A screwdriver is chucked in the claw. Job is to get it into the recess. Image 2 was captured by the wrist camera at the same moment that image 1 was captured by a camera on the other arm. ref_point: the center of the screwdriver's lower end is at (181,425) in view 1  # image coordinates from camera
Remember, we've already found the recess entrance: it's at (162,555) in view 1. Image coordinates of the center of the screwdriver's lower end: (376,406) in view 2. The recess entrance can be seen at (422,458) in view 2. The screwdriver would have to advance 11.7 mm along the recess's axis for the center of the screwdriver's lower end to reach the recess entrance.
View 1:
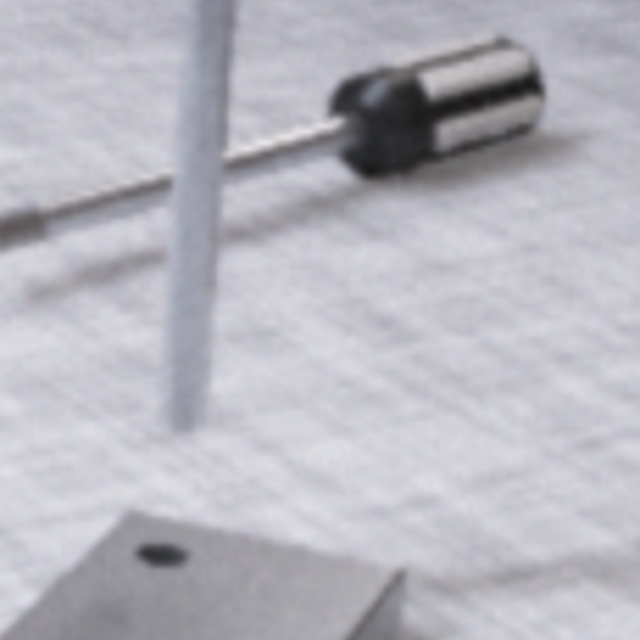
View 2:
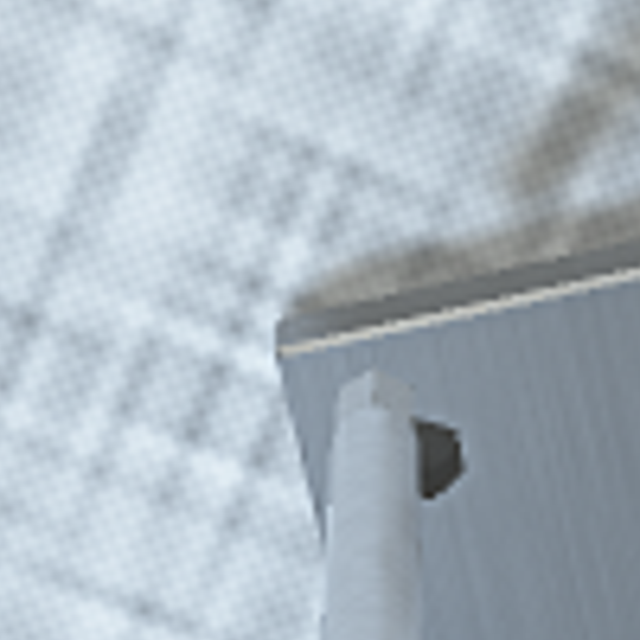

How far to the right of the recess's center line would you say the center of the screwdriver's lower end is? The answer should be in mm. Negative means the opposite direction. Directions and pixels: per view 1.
1.3

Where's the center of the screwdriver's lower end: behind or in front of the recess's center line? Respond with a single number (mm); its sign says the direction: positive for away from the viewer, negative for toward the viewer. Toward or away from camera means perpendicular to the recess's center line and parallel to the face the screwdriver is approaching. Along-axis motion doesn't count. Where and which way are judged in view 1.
7.7

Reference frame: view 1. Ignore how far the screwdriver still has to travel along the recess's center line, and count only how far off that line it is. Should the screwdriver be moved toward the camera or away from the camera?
toward the camera
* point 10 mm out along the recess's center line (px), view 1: (167,468)
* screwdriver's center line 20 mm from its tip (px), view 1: (193,248)
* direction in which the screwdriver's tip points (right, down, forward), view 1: [-0.07, 0.93, 0.37]
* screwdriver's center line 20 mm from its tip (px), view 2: (374,495)
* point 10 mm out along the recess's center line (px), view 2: (424,503)
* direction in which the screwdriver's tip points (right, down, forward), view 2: [-0.05, -0.29, 0.96]
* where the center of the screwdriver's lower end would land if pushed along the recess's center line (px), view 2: (376,358)
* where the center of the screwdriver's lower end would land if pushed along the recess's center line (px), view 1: (175,525)

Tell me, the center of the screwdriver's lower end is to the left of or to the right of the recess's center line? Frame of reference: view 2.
left

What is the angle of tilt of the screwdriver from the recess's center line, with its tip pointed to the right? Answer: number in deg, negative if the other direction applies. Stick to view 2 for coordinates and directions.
0

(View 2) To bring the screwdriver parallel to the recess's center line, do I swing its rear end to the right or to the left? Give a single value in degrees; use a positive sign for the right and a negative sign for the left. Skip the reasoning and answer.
0

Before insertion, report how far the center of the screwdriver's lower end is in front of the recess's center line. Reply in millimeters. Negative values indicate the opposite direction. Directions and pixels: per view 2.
7.1
